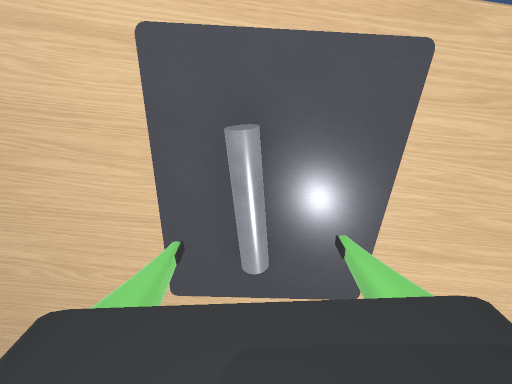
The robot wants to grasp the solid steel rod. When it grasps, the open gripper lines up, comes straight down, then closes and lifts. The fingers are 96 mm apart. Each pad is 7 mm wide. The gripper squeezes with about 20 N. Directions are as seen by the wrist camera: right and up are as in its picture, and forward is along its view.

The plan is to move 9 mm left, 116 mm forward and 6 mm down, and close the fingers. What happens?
It swings in the fingers, since they grip too far from its center of mass.

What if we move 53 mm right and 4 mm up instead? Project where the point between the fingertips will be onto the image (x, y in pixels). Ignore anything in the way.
(343, 236)

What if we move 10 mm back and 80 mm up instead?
(259, 111)

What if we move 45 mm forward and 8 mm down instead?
(258, 240)

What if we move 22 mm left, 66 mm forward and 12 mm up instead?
(234, 213)

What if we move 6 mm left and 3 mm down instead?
(249, 246)

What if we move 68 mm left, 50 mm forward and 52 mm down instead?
(178, 291)

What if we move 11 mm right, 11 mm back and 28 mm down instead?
(277, 294)
